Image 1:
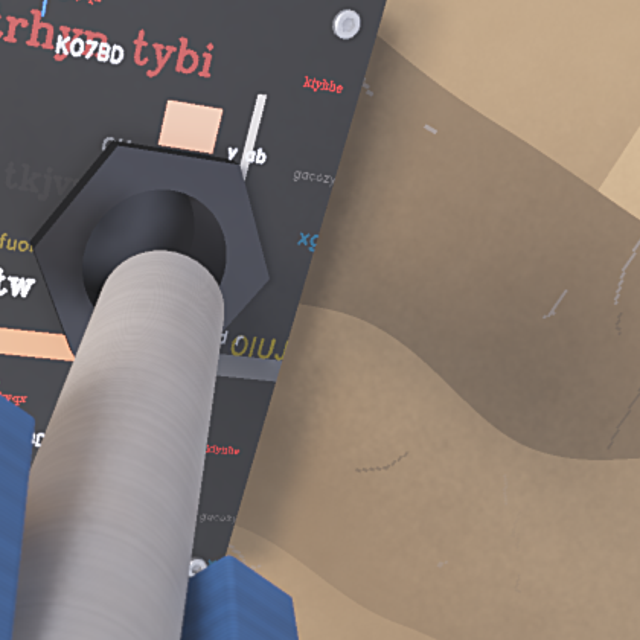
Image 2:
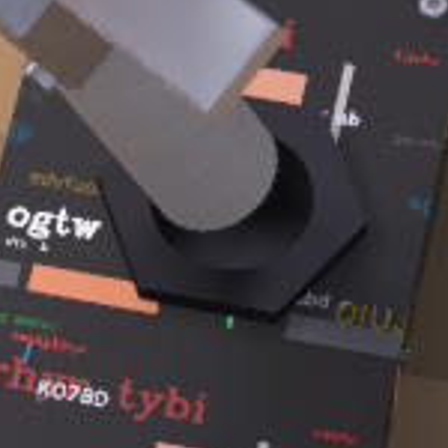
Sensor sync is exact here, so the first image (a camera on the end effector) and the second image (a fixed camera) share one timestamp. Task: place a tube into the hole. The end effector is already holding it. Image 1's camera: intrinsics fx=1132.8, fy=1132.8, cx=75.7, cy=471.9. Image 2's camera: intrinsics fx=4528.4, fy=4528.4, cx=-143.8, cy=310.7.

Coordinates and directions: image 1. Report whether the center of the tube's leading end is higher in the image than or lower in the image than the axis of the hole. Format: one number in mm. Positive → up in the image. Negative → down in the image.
-2.9

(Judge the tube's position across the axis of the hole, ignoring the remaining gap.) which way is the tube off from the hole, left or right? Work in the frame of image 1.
left

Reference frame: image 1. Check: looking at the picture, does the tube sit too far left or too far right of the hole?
Too far left

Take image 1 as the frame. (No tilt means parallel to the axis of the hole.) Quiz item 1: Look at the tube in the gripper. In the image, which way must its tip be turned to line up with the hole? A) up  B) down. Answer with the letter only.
B

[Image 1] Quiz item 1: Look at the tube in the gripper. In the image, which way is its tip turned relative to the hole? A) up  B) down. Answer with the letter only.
A
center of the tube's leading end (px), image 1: [161, 311]
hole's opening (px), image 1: [155, 264]
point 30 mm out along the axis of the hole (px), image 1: [216, 334]
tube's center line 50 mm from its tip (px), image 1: [115, 484]
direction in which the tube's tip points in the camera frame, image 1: [0.16, -0.50, 0.85]
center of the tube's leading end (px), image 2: [214, 171]
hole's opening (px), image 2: [231, 197]
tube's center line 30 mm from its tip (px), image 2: [133, 71]
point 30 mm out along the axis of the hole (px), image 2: [233, 87]
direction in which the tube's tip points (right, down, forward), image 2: [0.42, 0.42, 0.80]
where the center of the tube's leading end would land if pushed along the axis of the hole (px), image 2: [214, 215]
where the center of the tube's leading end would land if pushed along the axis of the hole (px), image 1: [139, 283]
